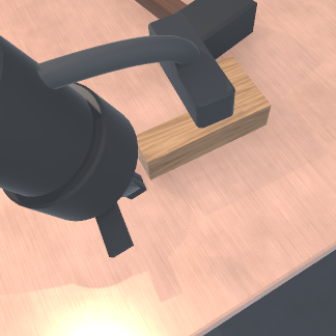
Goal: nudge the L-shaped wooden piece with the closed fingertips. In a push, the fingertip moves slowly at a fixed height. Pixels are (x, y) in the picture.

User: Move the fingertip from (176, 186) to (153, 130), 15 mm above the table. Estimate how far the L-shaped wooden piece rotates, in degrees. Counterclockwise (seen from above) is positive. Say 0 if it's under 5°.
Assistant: -30
